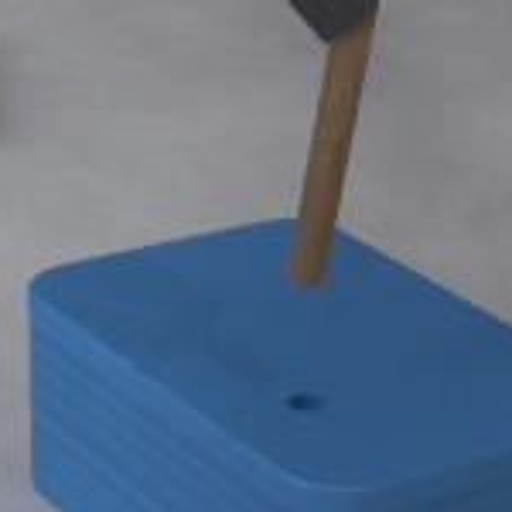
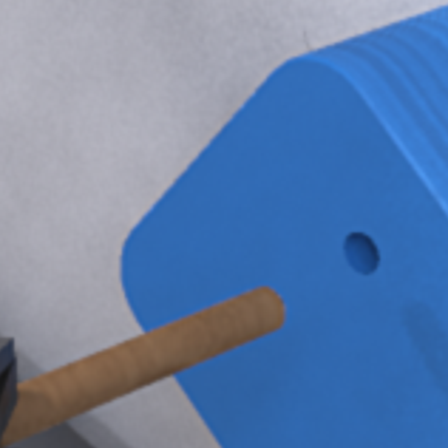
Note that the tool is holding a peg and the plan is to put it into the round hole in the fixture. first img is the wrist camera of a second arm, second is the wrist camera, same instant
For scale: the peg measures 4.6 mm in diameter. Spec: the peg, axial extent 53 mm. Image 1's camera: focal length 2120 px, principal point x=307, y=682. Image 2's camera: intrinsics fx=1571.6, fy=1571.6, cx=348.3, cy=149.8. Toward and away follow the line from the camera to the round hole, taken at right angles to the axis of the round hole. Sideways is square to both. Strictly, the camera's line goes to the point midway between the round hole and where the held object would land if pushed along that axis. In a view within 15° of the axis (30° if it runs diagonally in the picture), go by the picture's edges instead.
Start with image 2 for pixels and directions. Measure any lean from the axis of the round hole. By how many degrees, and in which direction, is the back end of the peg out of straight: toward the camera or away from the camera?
6°, away from the camera
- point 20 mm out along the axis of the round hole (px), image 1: x=316, y=248
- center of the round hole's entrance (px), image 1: x=306, y=403
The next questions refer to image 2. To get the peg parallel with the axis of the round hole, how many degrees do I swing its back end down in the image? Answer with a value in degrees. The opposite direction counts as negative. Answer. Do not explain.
+4
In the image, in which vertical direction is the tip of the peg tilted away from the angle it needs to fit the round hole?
Down
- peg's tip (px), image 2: x=275, y=305
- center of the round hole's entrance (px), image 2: x=361, y=253
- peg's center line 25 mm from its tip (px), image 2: x=66, y=392
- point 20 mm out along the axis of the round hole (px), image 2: x=235, y=317
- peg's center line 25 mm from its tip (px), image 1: x=343, y=79
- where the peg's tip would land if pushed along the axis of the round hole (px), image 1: x=297, y=401
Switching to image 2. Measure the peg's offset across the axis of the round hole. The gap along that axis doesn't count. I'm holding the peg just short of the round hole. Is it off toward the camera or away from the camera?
It's off toward the camera.
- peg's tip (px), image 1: x=304, y=283
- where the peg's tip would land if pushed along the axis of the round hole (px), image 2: x=369, y=256
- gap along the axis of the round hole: 15.5 mm
